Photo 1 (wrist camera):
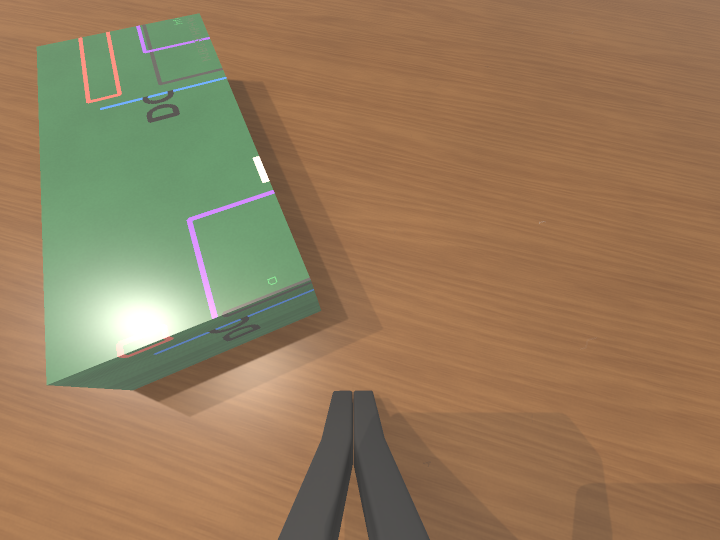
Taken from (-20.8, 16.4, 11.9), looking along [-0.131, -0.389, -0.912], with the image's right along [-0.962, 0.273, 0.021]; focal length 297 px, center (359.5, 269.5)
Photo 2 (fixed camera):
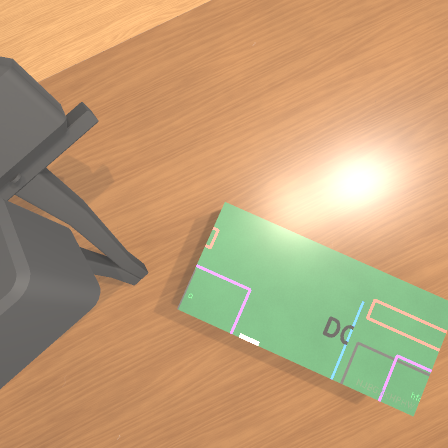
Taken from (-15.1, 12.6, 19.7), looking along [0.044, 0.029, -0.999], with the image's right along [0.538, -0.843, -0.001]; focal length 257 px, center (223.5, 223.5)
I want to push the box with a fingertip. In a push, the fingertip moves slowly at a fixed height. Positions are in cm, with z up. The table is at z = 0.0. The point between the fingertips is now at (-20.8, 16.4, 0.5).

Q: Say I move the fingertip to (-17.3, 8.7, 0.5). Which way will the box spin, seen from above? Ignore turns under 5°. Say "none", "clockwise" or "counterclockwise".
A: none

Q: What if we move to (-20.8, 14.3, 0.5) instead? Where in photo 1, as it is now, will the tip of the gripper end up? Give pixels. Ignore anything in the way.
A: (338, 345)
